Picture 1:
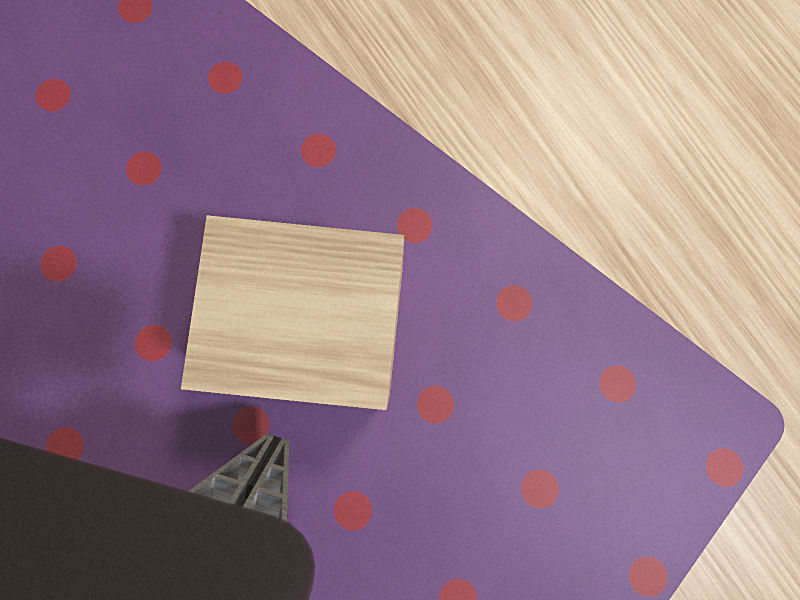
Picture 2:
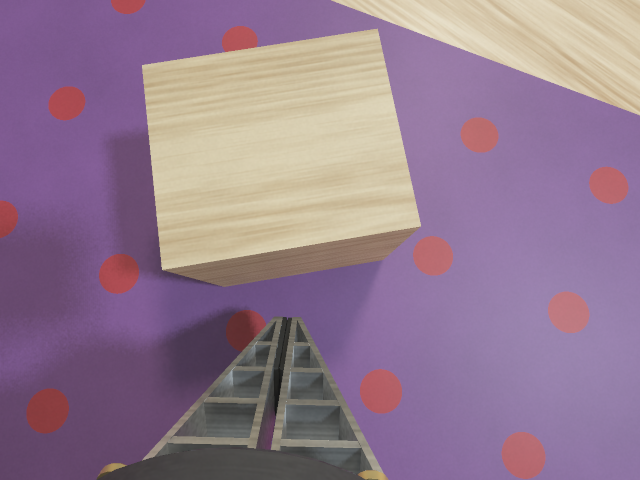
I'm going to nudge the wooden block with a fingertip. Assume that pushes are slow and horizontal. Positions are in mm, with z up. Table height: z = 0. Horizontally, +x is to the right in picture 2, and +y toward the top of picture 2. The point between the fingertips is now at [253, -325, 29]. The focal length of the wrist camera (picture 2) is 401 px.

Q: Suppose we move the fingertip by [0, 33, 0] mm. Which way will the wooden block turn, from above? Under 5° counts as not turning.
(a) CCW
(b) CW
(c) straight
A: c
